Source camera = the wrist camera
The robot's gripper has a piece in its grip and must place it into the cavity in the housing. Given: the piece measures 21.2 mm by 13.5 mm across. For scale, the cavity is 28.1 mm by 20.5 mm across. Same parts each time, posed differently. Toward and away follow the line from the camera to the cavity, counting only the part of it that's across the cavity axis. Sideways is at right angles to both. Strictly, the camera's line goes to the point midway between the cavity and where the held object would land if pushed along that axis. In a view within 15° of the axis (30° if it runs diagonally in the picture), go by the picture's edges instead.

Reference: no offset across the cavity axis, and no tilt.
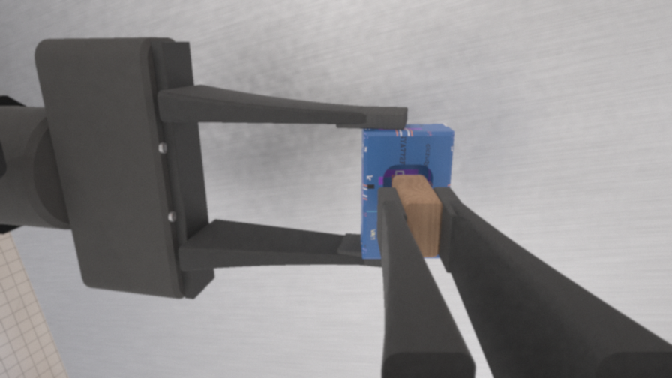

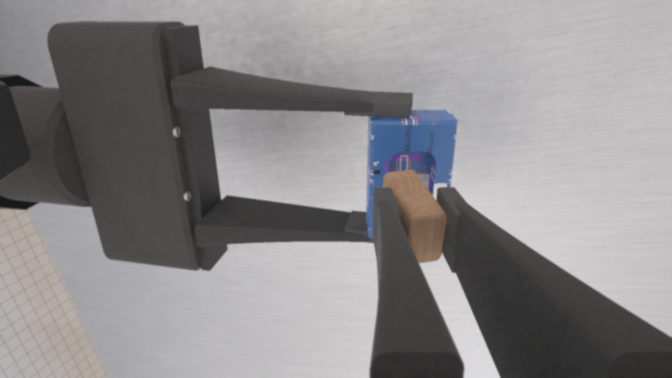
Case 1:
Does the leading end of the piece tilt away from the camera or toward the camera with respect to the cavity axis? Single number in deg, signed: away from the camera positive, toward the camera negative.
-12
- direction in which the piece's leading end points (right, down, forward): [-0.21, -0.53, 0.82]

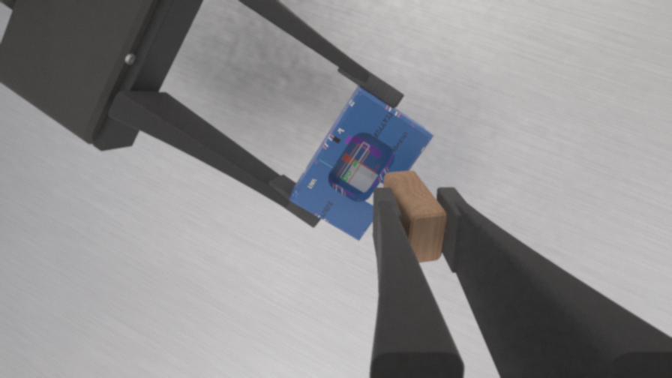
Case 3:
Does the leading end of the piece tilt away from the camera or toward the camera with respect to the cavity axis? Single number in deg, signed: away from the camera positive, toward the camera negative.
-16
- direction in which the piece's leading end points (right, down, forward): [-0.20, -0.50, 0.84]

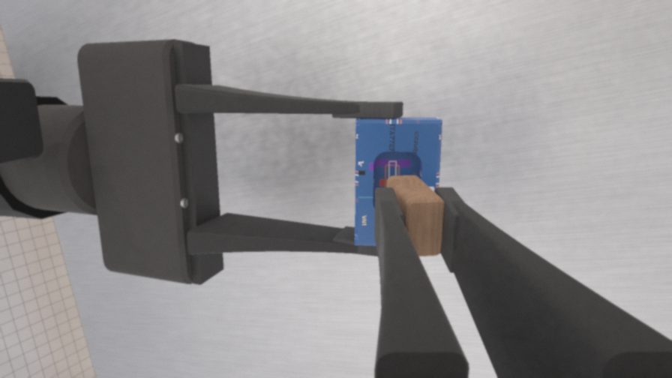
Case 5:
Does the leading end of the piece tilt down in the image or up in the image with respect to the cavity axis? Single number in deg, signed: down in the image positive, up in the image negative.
-4
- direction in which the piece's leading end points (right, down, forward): [-0.11, -0.29, 0.95]

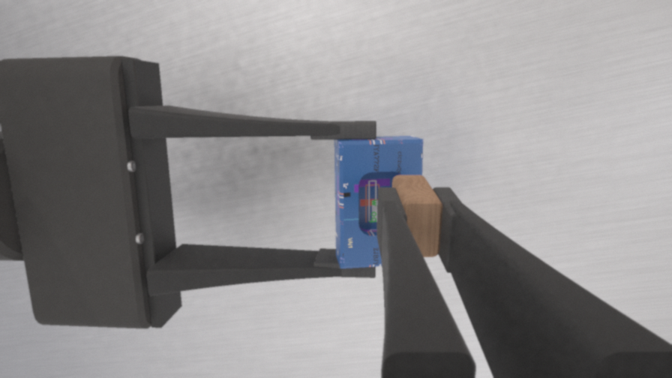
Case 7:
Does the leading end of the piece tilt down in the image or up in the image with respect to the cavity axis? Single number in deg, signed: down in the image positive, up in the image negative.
-6
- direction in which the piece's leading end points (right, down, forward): [0.01, -0.31, 0.95]

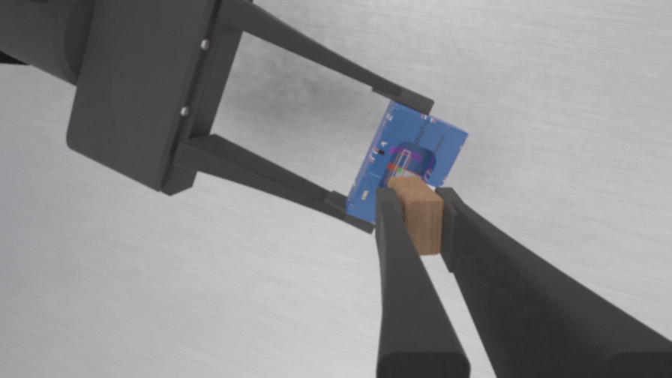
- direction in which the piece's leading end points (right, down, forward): [-0.08, -0.27, 0.96]

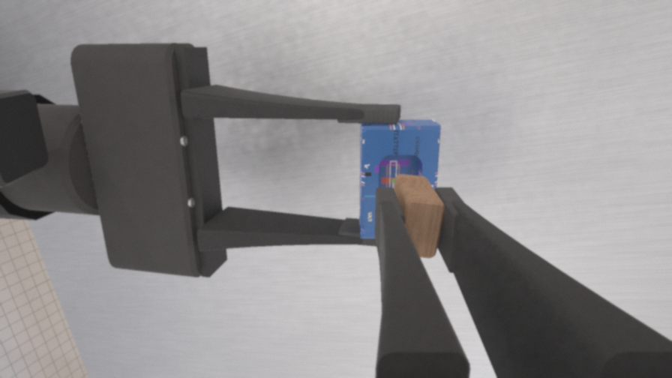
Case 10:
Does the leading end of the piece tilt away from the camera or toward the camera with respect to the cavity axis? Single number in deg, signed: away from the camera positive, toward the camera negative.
0
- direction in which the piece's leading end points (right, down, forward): [0.01, -0.31, 0.95]

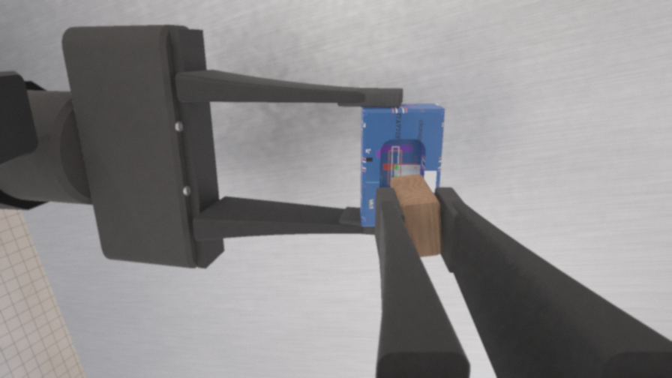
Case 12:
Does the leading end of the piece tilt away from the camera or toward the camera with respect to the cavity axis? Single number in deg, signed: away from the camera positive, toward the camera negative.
0
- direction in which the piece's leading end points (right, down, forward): [0.01, -0.31, 0.95]
